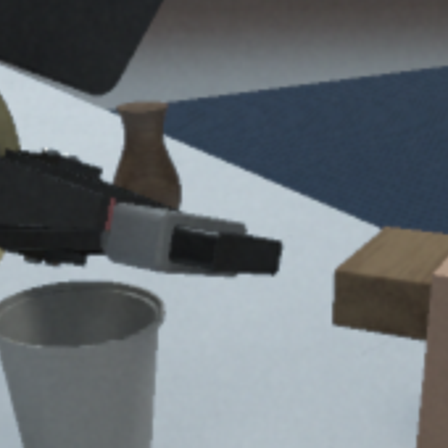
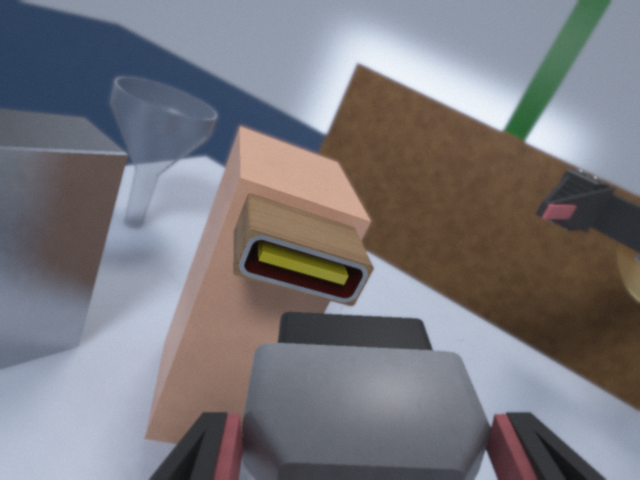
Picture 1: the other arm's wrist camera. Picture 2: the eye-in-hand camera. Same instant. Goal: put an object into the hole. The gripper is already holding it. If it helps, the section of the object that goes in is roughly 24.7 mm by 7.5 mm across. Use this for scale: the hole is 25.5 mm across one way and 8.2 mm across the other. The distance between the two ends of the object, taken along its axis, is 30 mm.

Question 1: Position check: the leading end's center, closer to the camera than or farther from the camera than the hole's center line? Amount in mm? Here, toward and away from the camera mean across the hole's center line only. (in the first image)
5 mm closer
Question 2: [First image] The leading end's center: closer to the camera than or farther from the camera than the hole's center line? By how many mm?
5 mm closer
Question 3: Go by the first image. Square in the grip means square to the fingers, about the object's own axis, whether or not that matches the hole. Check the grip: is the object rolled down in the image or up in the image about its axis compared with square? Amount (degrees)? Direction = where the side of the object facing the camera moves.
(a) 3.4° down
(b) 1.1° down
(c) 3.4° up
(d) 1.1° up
a
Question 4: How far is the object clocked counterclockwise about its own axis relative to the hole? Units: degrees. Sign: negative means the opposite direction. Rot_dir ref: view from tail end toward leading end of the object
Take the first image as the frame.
19.4
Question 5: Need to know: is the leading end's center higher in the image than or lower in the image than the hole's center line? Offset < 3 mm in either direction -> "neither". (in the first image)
neither
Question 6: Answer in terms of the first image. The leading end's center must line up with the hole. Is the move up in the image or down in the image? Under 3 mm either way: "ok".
ok
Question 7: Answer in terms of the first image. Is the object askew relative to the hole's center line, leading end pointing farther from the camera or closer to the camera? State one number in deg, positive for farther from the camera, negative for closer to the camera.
-8.1
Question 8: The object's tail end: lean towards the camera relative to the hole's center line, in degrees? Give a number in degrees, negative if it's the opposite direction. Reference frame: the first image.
-8.1
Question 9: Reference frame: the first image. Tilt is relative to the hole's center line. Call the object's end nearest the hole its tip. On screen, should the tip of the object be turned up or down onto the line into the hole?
up
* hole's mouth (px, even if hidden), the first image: (360, 274)
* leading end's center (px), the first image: (250, 255)
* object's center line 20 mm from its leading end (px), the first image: (171, 240)
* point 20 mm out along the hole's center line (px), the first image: (267, 260)
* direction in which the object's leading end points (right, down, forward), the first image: [0.79, 0.27, -0.55]
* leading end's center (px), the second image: (351, 331)
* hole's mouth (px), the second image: (305, 270)
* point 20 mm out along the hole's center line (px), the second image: (319, 330)
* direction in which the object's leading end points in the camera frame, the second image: [0.00, -0.44, 0.90]
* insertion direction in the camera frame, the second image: [-0.14, -0.47, 0.87]
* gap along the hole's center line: 22 mm
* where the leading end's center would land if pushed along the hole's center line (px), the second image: (330, 267)
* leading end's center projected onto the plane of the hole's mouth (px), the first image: (351, 270)
